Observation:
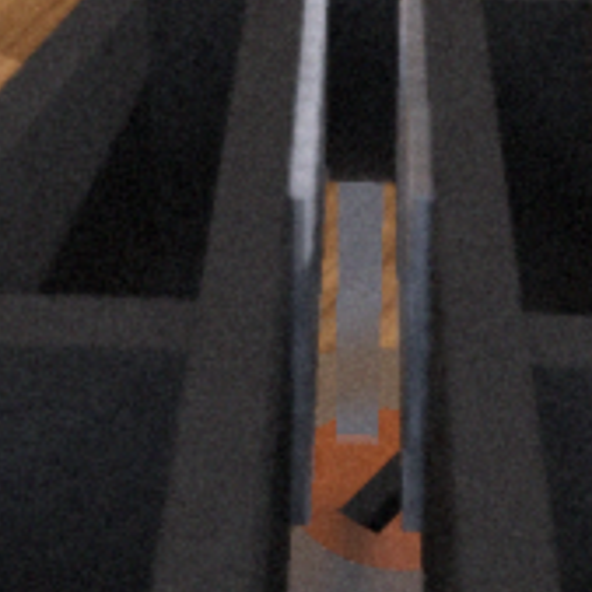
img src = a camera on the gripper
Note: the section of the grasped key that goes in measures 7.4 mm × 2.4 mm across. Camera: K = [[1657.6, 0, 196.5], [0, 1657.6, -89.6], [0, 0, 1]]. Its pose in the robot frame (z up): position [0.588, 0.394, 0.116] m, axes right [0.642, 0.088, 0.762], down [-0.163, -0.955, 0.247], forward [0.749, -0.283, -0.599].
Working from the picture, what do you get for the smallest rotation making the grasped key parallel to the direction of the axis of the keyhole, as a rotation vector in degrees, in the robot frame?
[0, 0, 0]

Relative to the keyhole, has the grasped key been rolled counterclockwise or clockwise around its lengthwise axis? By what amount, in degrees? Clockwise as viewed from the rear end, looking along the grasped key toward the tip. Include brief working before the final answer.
Across its tip, its midline runs from (337, 429) to (377, 431)
Matched to the keyhole, that would run from (340, 421) to (373, 439)
So it's rolled about 35° counterclockwise
Answer: 35 deg counterclockwise

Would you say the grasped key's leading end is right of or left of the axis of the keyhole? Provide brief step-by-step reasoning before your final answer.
Tip at (357, 430), keyhole at (395, 485)
Gap along the axis ≈ 3.4 mm
Pushed straight in, it lands at (356, 473)
Its miss has a component of 38.9 px left
Scale that way ≈ 16.46 px/mm
Offset = 38.9 / 16.46 = 2.4 mm
Answer: left

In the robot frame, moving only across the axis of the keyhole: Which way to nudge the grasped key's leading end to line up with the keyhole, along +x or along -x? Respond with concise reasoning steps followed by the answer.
Move right ≈ 2.4 mm, along [0.55, 0.10, 0.83]
Move farther from the camera ≈ -0.8 mm, along [0.82, 0.15, -0.56]
x: 2.4 × 0.55 + -0.8 × 0.82 = 0.7 mm
Answer: +x

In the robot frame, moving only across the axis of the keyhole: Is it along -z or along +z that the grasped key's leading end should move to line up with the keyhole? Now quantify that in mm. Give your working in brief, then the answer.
Move right ≈ 2.4 mm, along [0.55, 0.10, 0.83]
Move farther from the camera ≈ -0.8 mm, along [0.82, 0.15, -0.56]
z: 2.4 × 0.83 + -0.8 × -0.56 = 2.4 mm
Answer: 2.4 mm +z

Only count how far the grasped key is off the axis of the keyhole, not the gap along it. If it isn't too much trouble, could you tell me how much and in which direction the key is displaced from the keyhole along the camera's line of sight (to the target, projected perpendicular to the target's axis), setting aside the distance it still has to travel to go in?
0.8 mm away from the camera

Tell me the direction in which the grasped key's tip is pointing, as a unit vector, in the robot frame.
[0.18, -0.98, 0.00]
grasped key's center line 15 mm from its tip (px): (360, 224)
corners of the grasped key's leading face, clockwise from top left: (337, 416), (377, 418), (377, 444), (336, 442)
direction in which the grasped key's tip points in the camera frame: [0.03, 0.91, 0.41]
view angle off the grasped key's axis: 48 deg
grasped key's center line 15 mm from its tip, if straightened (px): (360, 224)
